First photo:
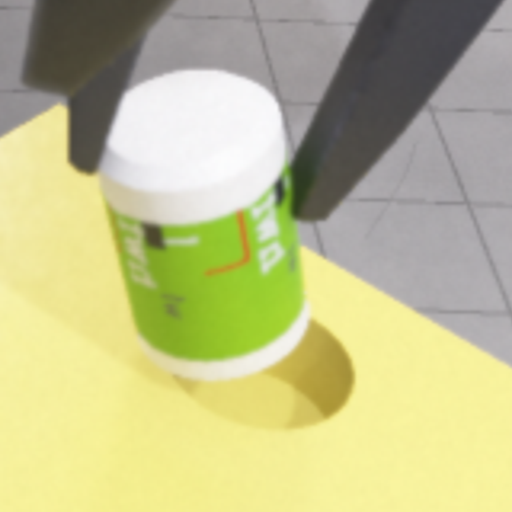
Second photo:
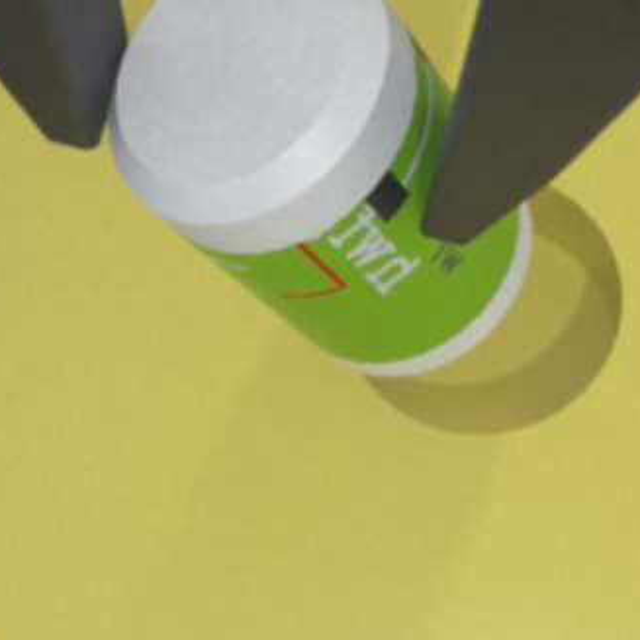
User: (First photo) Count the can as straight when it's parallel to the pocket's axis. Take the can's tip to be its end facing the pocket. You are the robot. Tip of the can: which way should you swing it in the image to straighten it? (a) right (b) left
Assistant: b

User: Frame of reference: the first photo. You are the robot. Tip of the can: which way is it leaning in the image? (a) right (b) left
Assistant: a

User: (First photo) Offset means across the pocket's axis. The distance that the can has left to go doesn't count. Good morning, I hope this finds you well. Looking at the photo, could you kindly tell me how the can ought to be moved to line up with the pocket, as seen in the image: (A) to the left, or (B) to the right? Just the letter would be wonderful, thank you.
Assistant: B

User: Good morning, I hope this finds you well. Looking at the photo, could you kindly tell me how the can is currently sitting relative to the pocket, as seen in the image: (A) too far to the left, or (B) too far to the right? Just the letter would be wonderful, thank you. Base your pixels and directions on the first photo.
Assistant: A

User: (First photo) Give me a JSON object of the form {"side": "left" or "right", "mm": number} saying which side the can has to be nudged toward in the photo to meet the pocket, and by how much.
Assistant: {"side": "right", "mm": 6}
